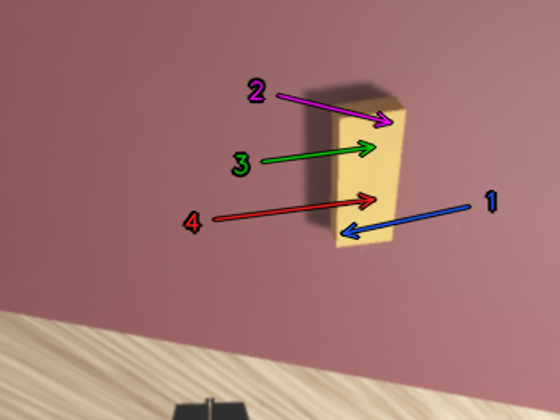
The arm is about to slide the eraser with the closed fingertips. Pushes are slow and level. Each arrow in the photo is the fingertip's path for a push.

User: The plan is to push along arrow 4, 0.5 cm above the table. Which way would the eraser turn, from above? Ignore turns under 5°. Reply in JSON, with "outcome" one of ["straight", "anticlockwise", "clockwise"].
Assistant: {"outcome": "anticlockwise"}

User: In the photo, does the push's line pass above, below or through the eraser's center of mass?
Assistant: Below it

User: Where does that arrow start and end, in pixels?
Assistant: From (214, 219) to (373, 199)
